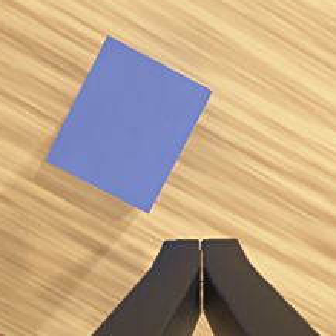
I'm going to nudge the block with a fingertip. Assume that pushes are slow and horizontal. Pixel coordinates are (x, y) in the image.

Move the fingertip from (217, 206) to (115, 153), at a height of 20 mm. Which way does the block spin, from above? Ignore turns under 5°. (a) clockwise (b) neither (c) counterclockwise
a
